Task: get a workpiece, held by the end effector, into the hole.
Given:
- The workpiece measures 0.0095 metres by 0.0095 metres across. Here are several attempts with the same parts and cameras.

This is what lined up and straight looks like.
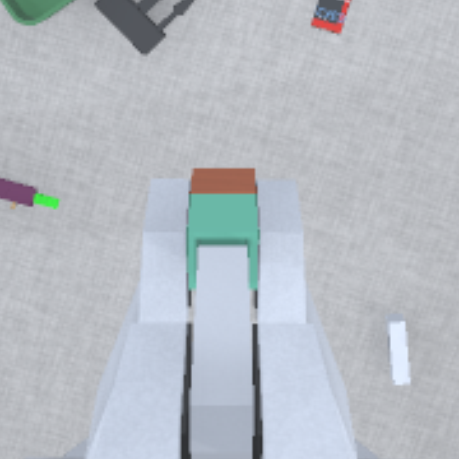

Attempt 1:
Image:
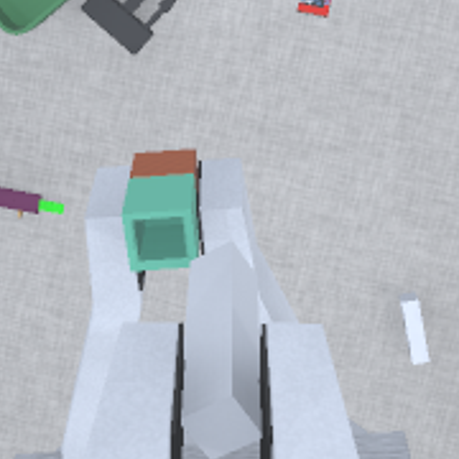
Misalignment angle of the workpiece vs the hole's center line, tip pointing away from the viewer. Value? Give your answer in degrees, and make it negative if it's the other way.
1
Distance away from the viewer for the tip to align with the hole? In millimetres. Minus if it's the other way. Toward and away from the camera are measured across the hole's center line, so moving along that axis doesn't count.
-2.5
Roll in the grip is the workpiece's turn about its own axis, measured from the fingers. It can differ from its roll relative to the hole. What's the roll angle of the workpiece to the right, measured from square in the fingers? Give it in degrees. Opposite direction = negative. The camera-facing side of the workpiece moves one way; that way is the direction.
-31
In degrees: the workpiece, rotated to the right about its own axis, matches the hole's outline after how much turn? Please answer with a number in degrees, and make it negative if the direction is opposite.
26
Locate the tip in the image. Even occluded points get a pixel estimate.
(223, 268)

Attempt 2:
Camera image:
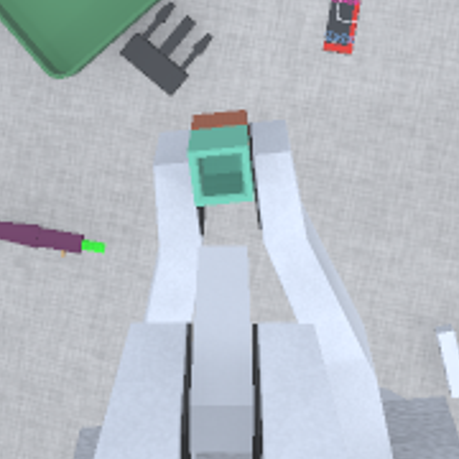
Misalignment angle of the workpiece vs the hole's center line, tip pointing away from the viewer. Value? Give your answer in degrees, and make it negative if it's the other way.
-7
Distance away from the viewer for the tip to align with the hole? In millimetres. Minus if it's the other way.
-5.2
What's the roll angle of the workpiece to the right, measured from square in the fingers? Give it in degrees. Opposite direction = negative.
0
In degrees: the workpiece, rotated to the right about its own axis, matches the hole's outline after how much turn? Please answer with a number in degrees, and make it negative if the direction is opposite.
-7
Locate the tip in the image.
(222, 266)

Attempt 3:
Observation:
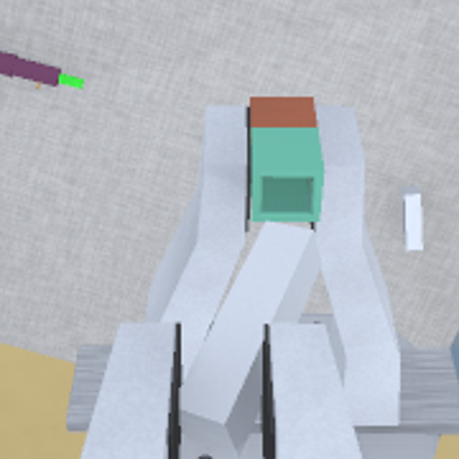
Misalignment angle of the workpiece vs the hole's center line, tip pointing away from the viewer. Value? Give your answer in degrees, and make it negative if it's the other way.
-5
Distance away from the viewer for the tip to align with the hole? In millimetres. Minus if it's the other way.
-2.1
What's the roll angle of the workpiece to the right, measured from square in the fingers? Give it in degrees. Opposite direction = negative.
-16
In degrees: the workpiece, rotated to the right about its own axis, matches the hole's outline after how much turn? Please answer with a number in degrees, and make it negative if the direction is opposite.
14
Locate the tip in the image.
(294, 242)

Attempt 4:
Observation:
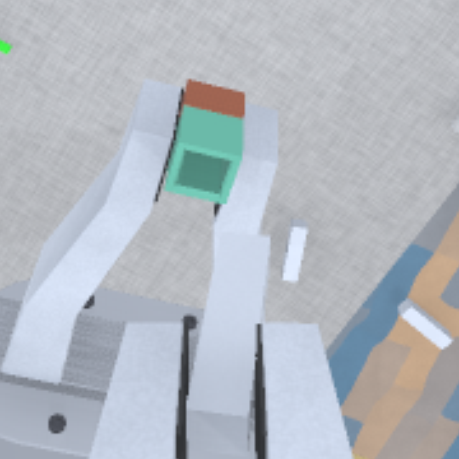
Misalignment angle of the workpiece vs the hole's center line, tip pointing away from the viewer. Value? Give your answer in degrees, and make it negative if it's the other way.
1
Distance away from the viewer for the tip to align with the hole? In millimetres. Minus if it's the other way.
-3.1
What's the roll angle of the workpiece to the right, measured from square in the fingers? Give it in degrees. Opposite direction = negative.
0
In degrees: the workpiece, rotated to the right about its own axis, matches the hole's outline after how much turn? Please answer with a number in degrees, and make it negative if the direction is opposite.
14
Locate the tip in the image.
(245, 252)

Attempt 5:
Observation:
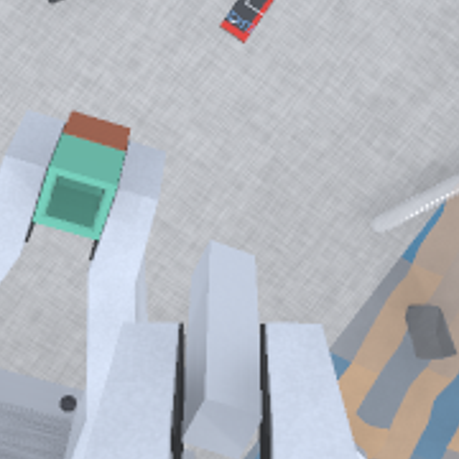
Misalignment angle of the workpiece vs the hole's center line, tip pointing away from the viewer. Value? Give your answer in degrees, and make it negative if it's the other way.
0
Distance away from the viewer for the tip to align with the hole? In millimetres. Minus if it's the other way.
-5.0
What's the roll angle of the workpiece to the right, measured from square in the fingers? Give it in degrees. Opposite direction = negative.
23
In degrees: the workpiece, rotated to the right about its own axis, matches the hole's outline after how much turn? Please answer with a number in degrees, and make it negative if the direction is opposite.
-4
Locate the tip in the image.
(223, 266)

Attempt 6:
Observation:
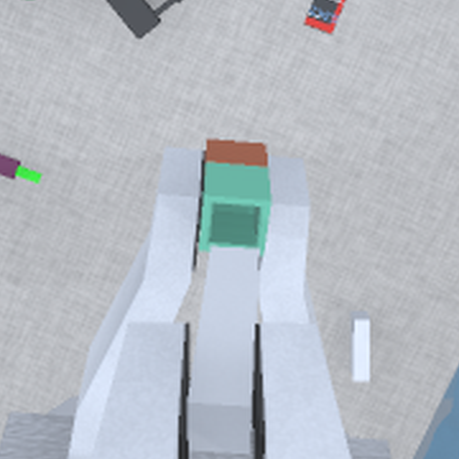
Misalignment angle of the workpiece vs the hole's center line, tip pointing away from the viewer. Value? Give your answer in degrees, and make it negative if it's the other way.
1
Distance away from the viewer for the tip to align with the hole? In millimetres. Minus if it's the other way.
-2.0
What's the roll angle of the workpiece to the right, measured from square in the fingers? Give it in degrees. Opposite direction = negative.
0
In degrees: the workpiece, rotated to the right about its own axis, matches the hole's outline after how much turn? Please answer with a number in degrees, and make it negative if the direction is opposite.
5
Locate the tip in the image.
(234, 267)
